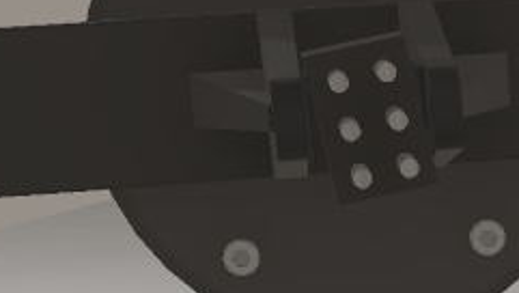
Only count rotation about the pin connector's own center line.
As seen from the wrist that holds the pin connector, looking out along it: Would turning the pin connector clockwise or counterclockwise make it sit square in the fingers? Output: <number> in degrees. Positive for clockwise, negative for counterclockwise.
-9

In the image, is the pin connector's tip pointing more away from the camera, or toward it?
toward

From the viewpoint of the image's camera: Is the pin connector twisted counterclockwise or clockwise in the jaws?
counterclockwise

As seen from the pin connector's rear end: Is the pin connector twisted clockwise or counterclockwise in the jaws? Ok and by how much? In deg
clockwise, 9°

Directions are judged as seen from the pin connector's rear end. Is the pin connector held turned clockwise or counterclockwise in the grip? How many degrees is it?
clockwise, 9°
